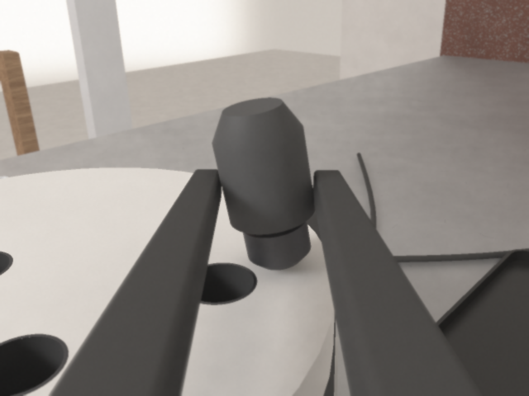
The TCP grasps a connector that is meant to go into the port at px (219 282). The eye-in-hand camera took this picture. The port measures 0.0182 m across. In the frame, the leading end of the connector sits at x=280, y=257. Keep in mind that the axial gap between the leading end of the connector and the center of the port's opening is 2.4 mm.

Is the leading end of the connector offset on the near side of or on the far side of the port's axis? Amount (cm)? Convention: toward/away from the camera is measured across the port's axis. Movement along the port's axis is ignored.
0.72 cm to the far side
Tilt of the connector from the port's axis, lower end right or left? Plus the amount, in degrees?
8.6° right
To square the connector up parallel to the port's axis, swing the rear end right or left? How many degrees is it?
8.6° right
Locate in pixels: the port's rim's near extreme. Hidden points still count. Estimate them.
x=217, y=302
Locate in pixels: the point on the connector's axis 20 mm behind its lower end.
x=268, y=192
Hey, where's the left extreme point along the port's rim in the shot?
x=184, y=284
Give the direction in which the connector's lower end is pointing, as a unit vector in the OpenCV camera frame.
[0.17, 0.90, 0.41]
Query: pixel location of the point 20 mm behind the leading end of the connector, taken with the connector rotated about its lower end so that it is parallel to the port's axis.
x=279, y=190
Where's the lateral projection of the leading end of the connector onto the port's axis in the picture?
x=218, y=274
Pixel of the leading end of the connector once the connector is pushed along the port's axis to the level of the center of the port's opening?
x=280, y=265
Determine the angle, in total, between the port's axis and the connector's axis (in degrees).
8.6
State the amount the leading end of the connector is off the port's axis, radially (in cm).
1.82
